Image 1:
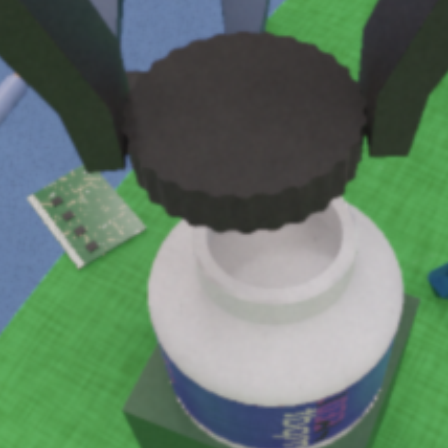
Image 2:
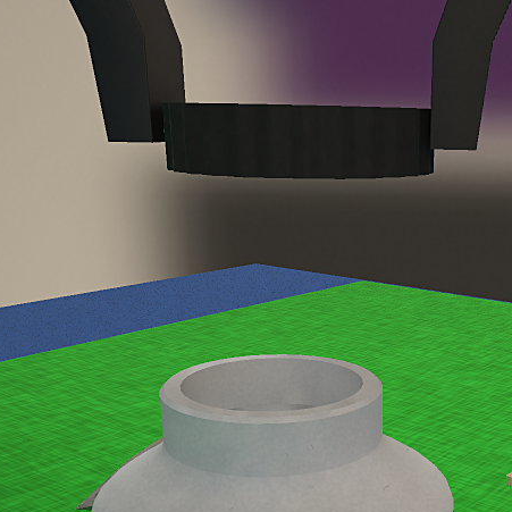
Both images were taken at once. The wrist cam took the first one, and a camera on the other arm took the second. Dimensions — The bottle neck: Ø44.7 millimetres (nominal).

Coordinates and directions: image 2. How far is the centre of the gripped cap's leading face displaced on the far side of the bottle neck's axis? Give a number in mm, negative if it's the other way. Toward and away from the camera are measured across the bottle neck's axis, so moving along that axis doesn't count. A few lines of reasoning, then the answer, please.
Image 2: bottom at (302, 169), bottle neck at (273, 382)
Image 1: bottom at (245, 142), bottle neck at (274, 231)
Let g be the gap along the axis, d the offset away from image 2's camera, and s the offset to the right in image 2
s ≈ 7.1 mm
In image 2 it looks 40.8 mm out along the axis: 0.96 g + 0.29 d - 0.01 s = 40.8
In image 1 it looks 19.6 mm out along the axis: 0.6 g - 0.78 d - 0.18 s = 19.6
Solving: g = 41.1 mm, d = 4.9 mm
Final answer: 4.9

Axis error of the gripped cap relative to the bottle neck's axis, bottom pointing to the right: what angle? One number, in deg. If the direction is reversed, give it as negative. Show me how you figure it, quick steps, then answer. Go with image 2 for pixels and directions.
Bottom at (302, 169)
10 mm back along its center line: (301, 114)
If it were straight, that would be at (301, 114)
The difference has a component of 0.0 px to the right
At about 5.34 px/mm, that's 0.0 / 5.34 = 0.0 mm
Its back end leans asin(0.0 / 10) = 0° that way
Final answer: 0

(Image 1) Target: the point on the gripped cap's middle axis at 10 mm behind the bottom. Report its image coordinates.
(243, 109)

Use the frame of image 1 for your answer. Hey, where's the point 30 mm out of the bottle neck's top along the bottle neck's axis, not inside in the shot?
(272, 154)

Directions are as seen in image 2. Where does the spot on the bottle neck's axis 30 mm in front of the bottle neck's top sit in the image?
(267, 231)

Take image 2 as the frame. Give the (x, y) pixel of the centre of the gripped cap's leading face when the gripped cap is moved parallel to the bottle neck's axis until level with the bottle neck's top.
(307, 374)

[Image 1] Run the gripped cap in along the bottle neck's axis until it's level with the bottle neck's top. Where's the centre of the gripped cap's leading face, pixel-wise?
(252, 251)

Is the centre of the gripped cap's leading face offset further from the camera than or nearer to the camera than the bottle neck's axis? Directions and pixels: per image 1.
nearer

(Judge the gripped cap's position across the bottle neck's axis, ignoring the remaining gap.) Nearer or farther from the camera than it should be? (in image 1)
nearer
